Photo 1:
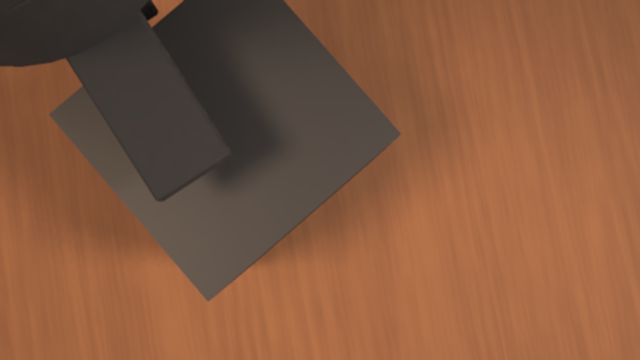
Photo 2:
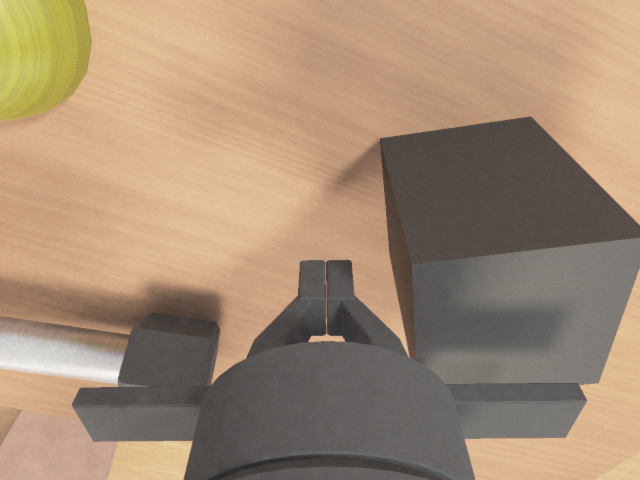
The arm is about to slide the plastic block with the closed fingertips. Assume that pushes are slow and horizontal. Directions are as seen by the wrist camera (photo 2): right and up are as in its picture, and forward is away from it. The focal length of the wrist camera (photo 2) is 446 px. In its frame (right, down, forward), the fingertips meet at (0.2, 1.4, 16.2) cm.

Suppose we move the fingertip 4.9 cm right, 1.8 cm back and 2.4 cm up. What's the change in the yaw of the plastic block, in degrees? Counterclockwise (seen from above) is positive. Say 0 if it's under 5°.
-29

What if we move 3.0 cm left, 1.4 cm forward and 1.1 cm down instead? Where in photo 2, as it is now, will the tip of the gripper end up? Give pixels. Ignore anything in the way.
(248, 302)

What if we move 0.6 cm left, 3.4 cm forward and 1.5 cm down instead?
(310, 305)
